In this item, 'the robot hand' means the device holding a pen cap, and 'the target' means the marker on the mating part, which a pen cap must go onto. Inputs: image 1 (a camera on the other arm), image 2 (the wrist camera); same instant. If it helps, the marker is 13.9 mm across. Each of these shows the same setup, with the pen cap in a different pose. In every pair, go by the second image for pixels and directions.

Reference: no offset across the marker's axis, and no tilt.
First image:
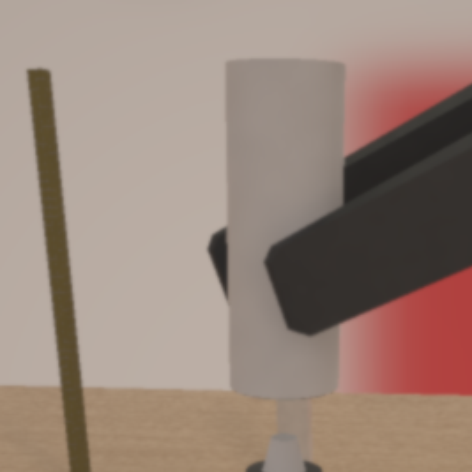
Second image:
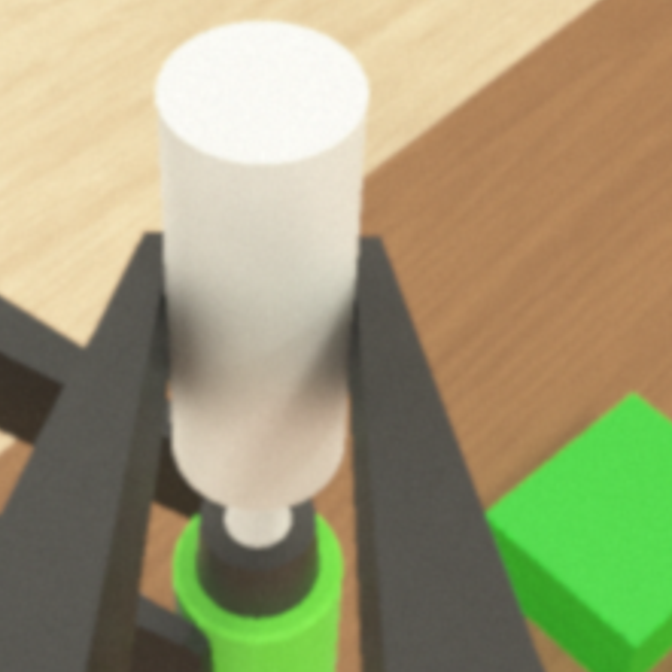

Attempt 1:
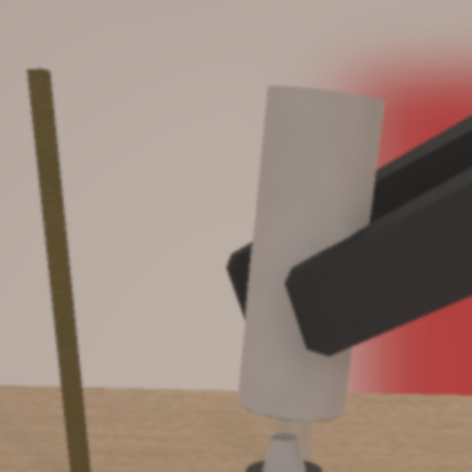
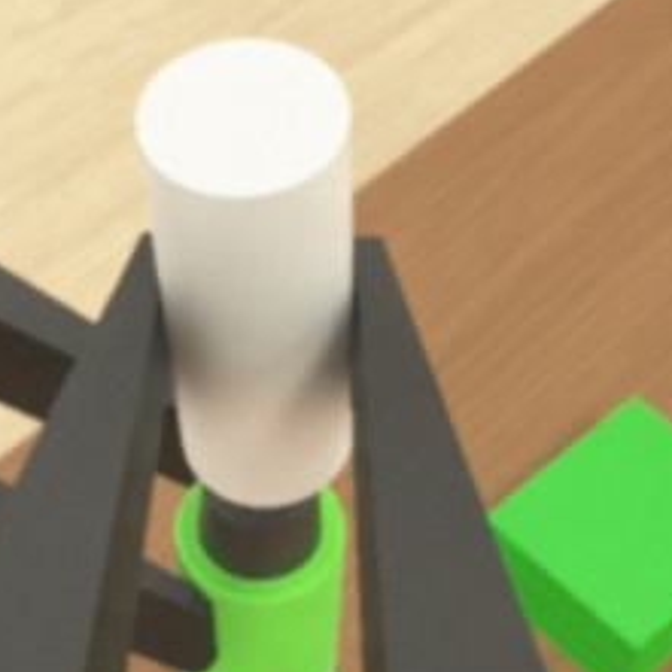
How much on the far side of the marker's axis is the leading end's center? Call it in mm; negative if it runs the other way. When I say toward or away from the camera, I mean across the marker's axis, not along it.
-1.6
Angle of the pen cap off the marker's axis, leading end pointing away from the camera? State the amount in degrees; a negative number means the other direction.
5
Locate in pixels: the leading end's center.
[268, 431]
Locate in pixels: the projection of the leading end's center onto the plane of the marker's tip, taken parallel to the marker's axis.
[267, 459]
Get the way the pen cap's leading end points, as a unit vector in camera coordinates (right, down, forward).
[0.03, 0.70, 0.71]
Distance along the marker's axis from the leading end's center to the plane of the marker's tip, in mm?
4.7 mm

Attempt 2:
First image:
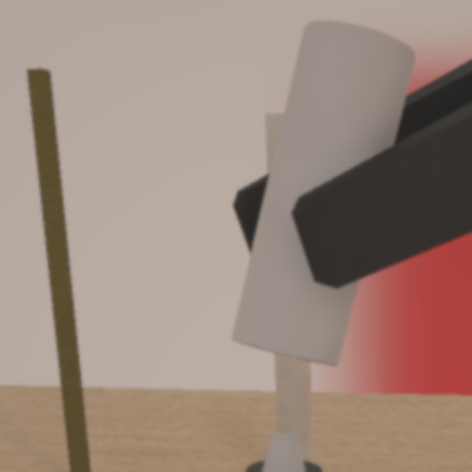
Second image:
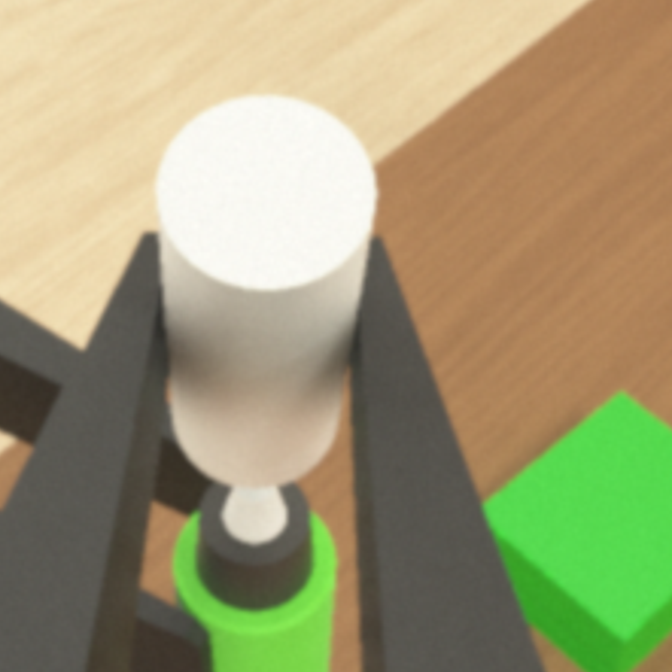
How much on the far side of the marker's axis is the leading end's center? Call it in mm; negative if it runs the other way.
-0.1
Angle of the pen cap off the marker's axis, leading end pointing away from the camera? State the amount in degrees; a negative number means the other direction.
16
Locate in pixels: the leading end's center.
[255, 408]
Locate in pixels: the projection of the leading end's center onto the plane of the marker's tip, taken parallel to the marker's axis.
[255, 485]
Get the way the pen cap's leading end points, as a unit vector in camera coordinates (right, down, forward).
[-0.04, 0.54, 0.84]
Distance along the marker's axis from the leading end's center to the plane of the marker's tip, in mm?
13.7 mm

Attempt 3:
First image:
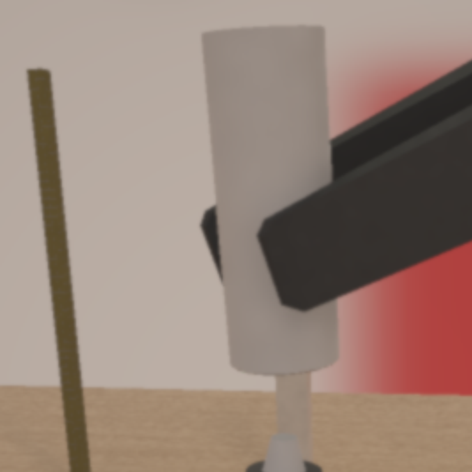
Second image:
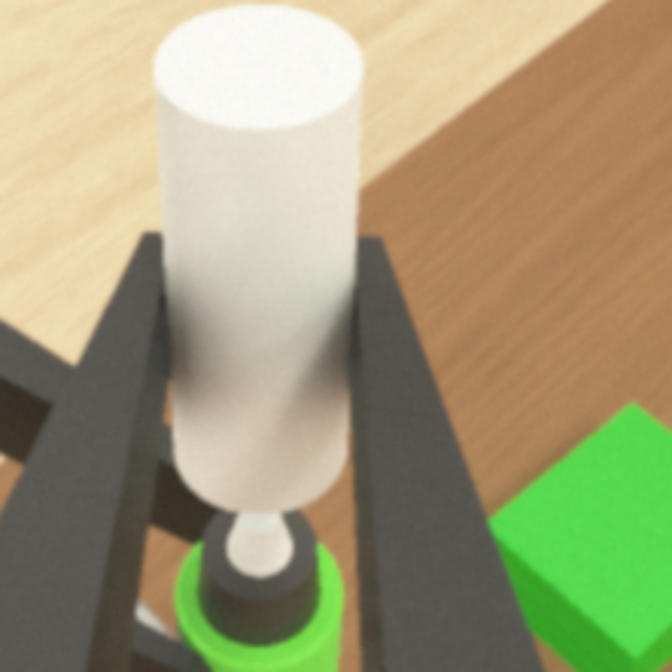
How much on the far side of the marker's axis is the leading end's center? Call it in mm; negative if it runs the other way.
-0.1
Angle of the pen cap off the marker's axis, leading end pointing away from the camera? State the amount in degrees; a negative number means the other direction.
-5
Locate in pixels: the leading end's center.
[260, 446]
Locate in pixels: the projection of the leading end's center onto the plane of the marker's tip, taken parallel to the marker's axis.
[259, 517]
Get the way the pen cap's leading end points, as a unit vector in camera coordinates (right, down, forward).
[-0.01, 0.80, 0.59]
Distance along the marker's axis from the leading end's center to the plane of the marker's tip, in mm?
12.5 mm

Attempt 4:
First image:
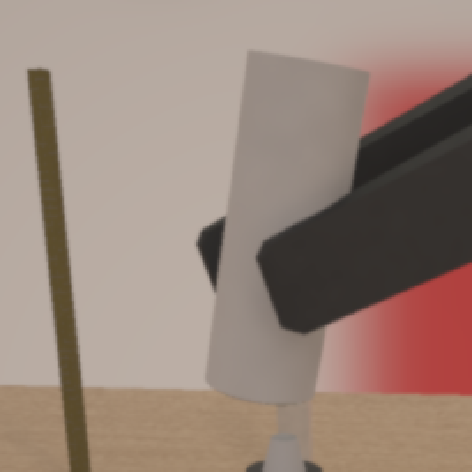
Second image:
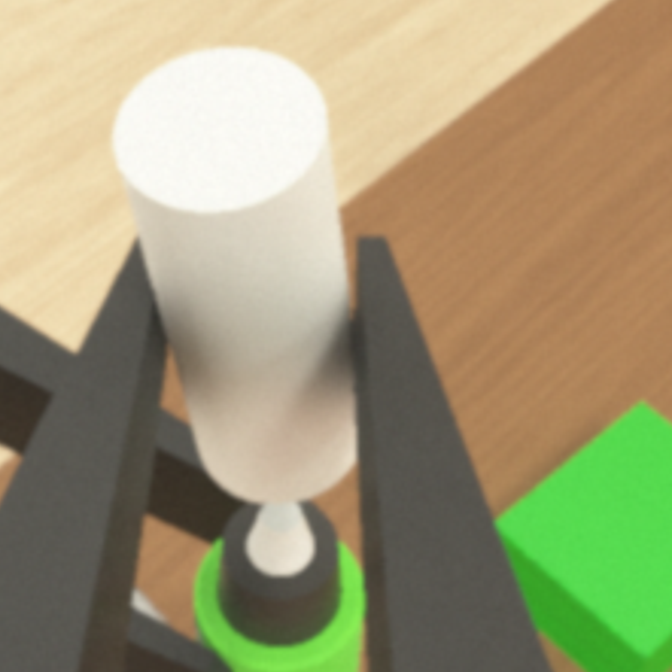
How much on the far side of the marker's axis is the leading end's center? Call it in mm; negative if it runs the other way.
4.4
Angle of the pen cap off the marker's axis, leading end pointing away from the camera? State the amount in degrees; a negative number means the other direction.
6
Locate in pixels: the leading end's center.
[281, 428]
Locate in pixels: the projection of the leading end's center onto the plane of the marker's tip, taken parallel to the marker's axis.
[279, 478]
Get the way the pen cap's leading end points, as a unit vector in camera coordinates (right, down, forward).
[0.09, 0.67, 0.73]
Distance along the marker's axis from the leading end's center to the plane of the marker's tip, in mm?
8.8 mm

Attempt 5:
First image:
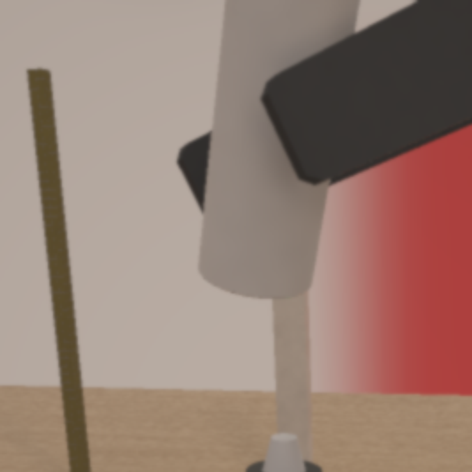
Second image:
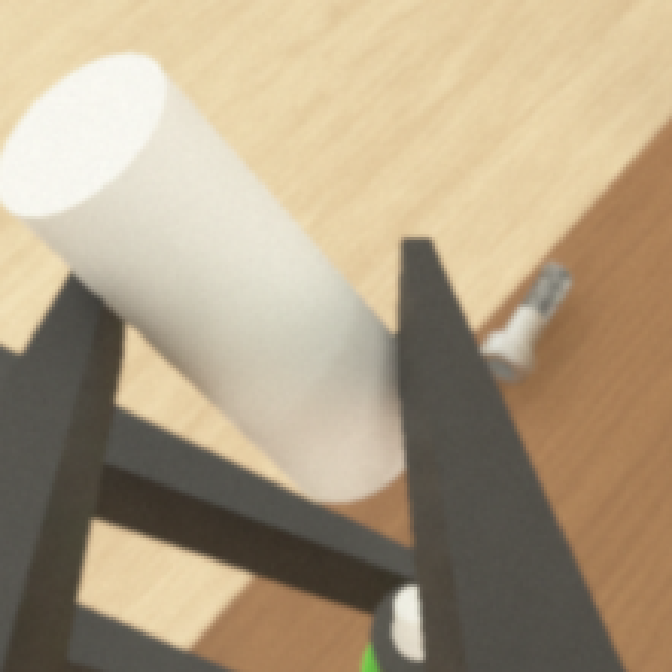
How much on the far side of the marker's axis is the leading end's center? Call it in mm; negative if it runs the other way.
4.7
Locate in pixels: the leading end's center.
[359, 425]
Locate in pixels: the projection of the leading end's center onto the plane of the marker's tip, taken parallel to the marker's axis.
[413, 562]
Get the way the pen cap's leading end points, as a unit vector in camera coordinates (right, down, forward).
[0.51, 0.64, 0.57]
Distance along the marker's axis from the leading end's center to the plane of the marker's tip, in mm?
25.8 mm
